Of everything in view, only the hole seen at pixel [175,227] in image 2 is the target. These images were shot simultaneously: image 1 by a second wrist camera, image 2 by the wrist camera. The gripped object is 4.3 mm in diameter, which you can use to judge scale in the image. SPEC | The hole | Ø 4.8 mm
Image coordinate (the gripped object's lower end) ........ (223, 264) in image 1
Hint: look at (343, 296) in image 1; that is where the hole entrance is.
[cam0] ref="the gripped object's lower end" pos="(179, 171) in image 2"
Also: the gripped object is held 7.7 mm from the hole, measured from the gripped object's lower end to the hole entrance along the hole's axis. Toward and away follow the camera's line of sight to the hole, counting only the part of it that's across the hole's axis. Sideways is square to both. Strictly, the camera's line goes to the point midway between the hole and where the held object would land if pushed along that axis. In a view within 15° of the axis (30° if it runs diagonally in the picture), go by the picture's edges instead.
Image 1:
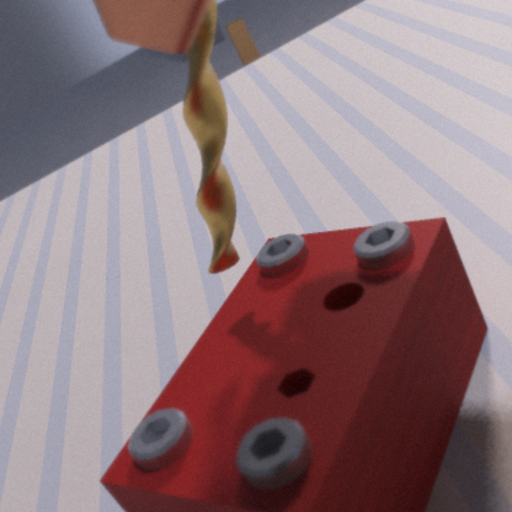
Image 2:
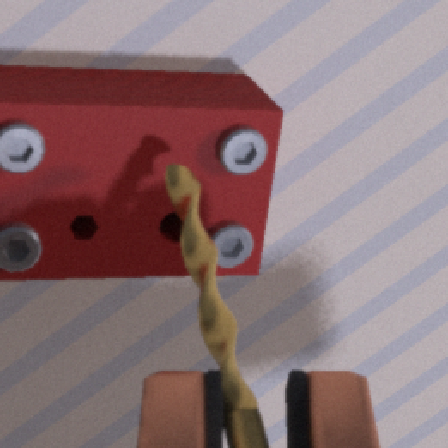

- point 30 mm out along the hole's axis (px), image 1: (221, 51)
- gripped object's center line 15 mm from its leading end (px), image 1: (210, 154)
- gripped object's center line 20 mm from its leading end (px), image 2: (211, 295)
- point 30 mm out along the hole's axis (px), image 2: (236, 336)
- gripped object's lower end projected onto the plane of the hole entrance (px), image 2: (166, 150)
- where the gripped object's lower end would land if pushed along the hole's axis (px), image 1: (252, 314)

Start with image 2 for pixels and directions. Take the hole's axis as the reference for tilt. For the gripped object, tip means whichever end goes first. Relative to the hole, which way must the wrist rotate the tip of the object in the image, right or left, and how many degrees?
Left, 13 degrees

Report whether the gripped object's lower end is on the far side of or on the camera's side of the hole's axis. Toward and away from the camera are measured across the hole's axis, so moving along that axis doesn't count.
camera's side

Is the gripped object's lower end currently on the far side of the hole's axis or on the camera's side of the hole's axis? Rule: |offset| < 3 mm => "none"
camera's side

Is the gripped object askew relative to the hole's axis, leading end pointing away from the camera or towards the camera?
towards

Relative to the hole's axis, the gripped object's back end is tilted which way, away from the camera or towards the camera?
away

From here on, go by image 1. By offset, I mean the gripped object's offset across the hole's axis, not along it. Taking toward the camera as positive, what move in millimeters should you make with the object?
5.7 mm

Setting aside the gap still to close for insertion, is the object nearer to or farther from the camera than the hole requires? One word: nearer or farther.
farther
